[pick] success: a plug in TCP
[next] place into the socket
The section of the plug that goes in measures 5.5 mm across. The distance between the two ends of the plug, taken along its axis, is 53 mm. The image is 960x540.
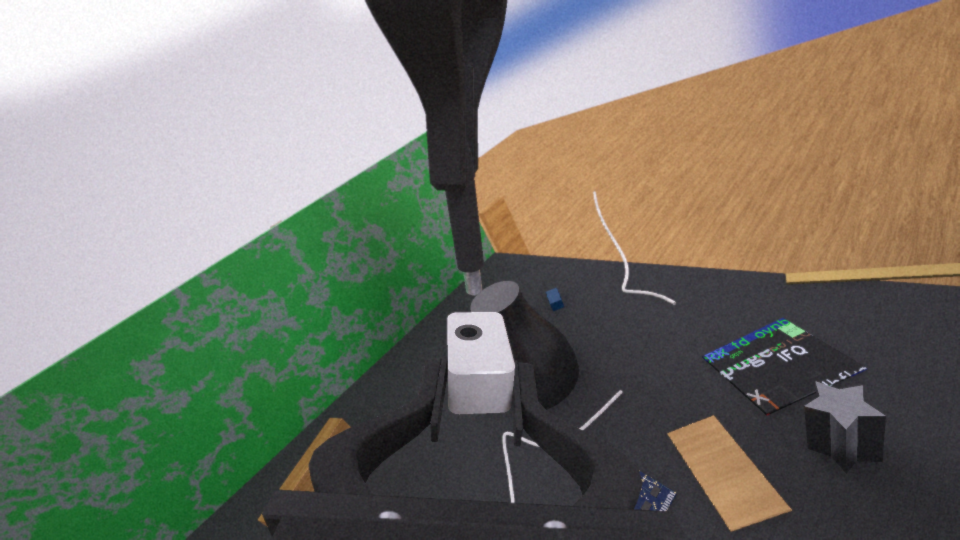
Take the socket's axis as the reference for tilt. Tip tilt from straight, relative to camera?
9° away from the camera.
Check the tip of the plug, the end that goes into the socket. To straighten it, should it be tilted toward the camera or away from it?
Toward the camera
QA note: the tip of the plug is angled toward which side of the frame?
Right
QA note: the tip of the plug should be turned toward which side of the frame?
Left
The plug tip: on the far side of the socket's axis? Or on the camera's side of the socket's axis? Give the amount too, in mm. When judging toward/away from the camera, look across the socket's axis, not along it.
camera's side, 0.3 mm
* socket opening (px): (468, 332)
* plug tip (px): (474, 291)
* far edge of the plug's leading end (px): (474, 288)
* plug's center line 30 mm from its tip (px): (463, 210)
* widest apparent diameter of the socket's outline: 17 px
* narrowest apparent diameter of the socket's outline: 10 px
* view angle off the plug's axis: 53°
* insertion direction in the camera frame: [-0.03, 0.90, 0.44]
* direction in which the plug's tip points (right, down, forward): [0.10, 0.82, 0.57]
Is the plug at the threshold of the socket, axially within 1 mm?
no
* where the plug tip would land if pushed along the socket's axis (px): (473, 333)
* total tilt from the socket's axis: 12°
